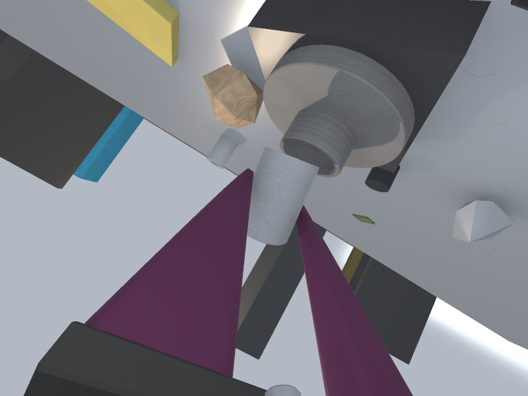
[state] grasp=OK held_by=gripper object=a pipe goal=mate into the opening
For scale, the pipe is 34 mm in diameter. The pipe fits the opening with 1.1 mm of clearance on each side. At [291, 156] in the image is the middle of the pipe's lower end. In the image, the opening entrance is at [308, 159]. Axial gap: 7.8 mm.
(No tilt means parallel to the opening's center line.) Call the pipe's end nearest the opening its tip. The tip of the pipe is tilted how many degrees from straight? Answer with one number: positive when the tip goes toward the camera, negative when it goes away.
+22°
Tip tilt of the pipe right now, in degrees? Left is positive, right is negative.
+8°
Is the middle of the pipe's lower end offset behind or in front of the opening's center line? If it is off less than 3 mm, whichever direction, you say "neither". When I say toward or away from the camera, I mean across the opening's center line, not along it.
In front
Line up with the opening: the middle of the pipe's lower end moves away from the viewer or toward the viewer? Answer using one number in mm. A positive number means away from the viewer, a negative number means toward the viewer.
+10.4
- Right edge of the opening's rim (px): [333, 173]
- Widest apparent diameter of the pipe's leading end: 58 px
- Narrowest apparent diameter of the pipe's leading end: 0 px
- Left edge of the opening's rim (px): [283, 145]
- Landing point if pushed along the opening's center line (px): [298, 145]
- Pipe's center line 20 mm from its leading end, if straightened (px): [275, 185]
